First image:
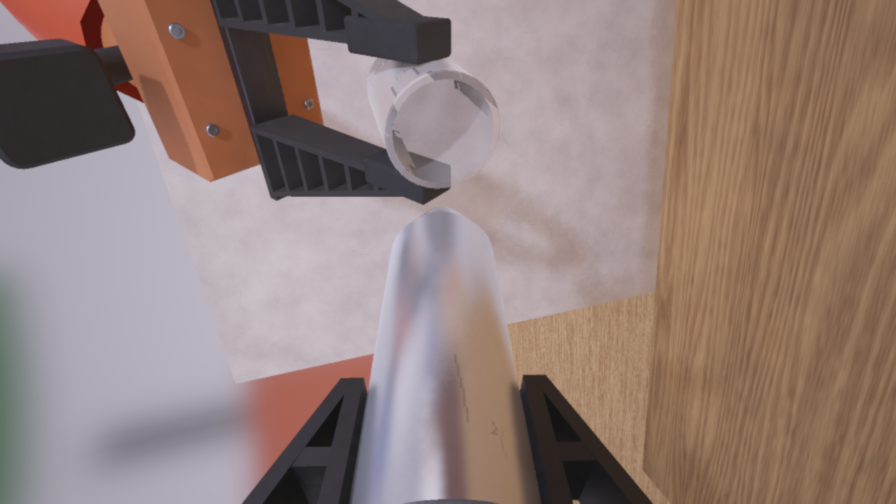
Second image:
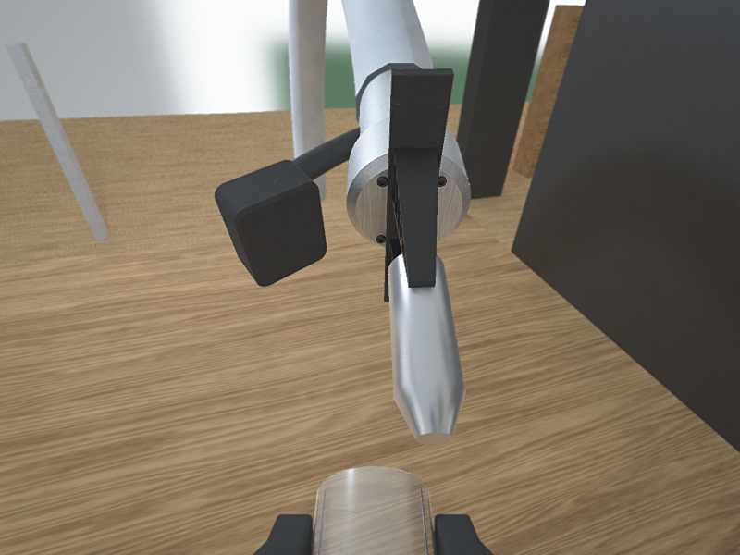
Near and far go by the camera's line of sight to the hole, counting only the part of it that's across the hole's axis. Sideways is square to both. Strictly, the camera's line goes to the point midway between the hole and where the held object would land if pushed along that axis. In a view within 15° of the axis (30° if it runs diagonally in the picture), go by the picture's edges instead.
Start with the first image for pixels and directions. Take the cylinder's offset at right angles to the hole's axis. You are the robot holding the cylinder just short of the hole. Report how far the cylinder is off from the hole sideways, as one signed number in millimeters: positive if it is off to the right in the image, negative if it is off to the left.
-12 mm

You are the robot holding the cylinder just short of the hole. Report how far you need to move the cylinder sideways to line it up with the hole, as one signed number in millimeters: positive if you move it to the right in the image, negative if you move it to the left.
+12 mm

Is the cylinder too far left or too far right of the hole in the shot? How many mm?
Left, 12 mm

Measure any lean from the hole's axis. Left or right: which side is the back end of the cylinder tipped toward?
Left

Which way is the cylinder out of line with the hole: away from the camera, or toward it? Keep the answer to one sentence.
It is out of line away from the camera.

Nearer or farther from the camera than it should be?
farther

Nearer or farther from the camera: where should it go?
nearer

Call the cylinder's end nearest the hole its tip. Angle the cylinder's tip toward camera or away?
toward

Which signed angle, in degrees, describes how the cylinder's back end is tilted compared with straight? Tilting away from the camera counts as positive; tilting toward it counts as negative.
-7°

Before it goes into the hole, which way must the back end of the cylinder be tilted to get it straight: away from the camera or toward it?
The back end must be tilted 7° away from the camera.
